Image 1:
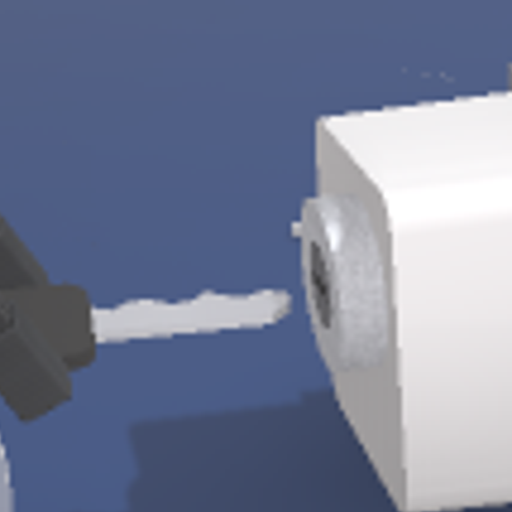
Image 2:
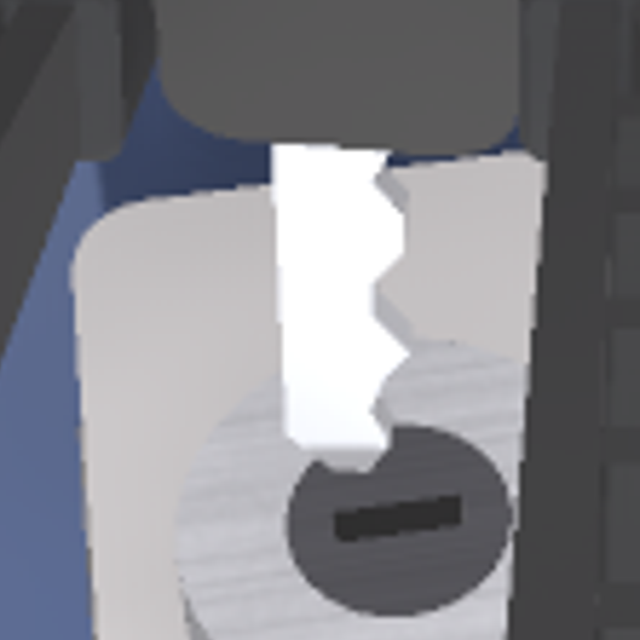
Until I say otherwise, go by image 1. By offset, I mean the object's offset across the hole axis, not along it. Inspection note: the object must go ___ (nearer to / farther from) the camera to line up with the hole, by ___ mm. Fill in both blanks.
Farther from, 1.8 mm
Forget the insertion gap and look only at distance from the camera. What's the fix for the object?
Move it away from the camera.
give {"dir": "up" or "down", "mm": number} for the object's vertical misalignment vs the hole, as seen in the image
{"dir": "down", "mm": 1.9}
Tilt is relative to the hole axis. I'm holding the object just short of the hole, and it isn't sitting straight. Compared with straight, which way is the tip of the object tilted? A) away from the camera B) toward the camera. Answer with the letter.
B
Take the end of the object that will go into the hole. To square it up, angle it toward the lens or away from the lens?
Away from the lens
